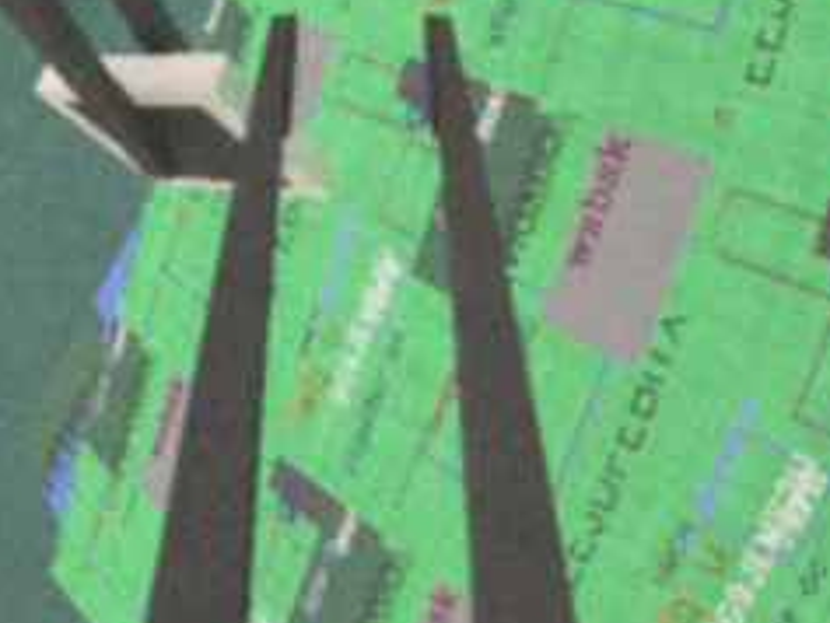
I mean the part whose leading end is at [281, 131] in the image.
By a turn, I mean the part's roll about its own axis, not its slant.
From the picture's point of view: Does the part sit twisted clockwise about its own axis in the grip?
No
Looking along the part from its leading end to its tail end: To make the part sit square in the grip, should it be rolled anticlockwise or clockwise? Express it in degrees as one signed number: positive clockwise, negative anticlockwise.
13.5
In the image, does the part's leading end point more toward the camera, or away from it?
Toward
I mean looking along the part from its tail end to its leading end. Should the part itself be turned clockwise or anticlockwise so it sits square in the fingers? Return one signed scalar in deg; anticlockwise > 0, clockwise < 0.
13.5
